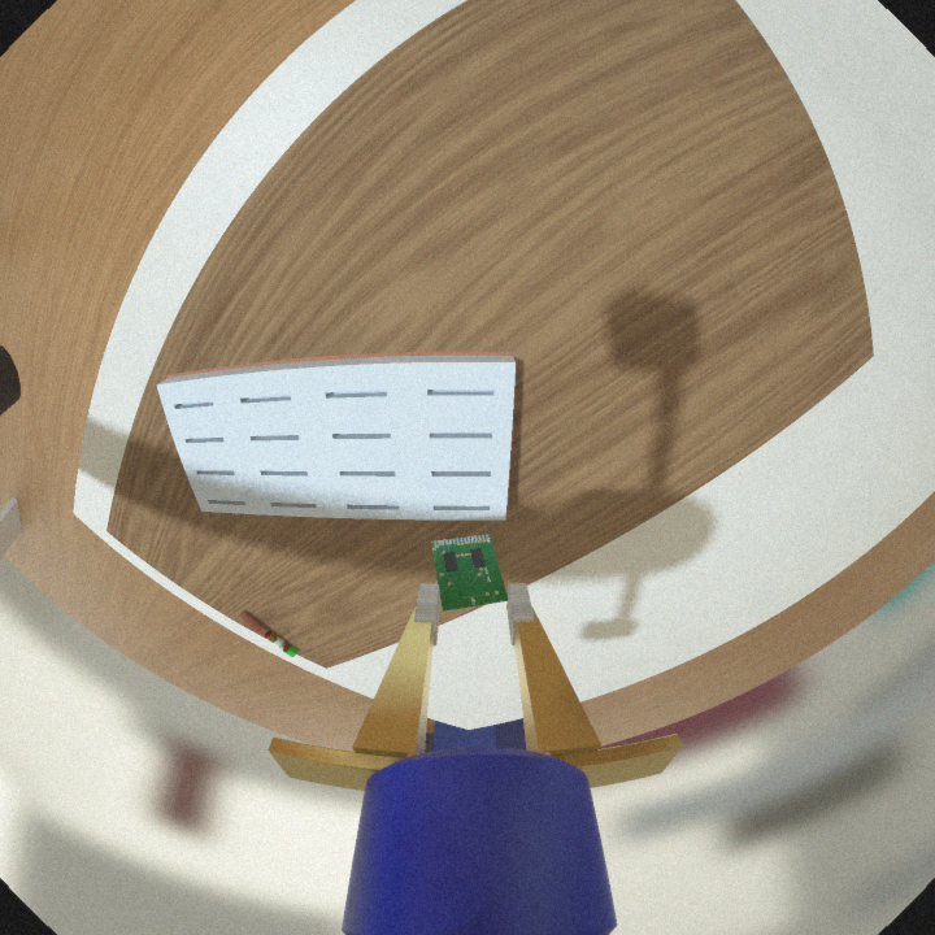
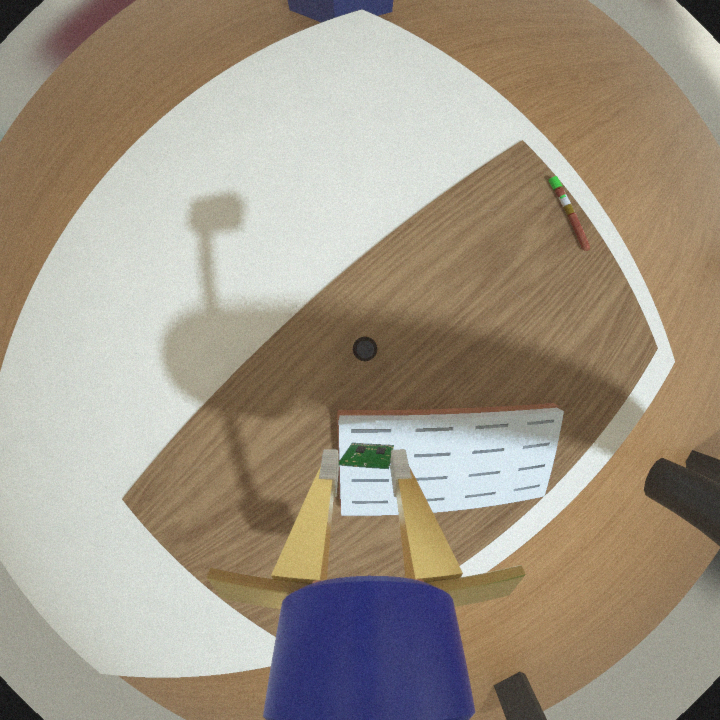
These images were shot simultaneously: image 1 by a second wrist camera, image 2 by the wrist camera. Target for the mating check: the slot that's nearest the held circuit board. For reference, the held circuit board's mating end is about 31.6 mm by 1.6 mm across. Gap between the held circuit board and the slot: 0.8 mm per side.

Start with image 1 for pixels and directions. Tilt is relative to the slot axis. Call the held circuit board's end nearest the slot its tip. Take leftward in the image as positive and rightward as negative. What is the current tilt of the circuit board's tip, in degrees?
11°
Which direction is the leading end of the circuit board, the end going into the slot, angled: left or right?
left
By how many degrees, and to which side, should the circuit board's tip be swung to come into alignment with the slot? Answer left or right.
11 degrees, right
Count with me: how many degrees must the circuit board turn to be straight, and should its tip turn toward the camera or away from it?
6 degrees, away from the camera.
